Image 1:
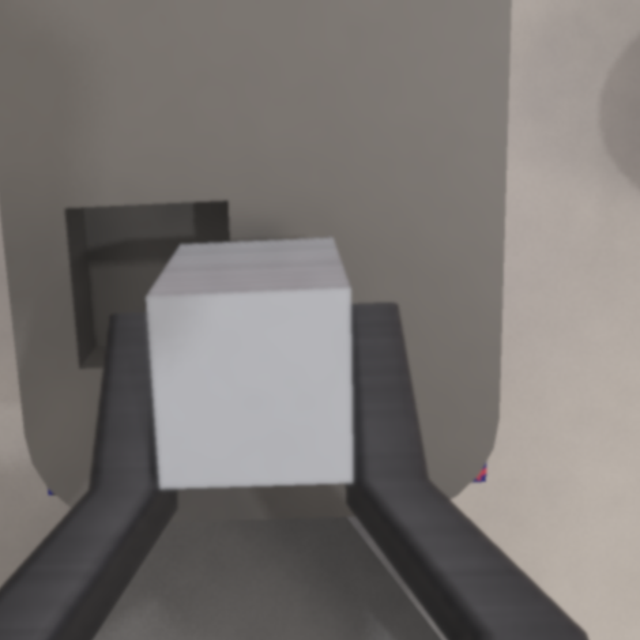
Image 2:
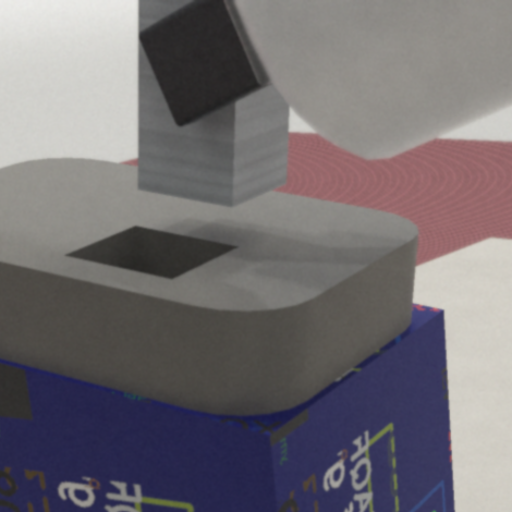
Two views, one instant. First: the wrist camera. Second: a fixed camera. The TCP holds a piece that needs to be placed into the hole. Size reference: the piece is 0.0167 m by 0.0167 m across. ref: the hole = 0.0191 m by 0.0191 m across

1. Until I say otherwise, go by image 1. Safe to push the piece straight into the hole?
No. Move the piece 12.9 mm left and 2.0 mm up in the image. Then slide it straight in.

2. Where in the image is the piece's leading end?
[259, 316]

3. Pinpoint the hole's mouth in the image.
[151, 286]

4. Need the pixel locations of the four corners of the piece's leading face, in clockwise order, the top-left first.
[180, 244], [332, 237], [335, 386], [189, 392]

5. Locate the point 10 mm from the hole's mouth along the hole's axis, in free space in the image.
[142, 301]

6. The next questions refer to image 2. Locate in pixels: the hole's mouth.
[152, 251]

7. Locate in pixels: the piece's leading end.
[213, 186]

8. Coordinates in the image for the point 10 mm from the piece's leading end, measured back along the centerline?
[214, 122]

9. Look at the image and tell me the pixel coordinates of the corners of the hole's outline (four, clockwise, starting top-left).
[63, 255], [135, 225], [239, 246], [172, 279]

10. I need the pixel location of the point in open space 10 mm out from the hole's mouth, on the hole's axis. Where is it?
[153, 185]

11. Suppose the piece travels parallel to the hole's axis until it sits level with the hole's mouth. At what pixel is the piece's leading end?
[212, 234]

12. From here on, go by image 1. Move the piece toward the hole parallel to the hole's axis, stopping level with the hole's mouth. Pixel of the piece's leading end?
[260, 305]

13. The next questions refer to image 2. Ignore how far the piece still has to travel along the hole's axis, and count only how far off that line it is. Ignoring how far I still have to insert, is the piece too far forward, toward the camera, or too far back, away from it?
It's too far back.

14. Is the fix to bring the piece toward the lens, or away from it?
Toward the lens, 9.4 mm.
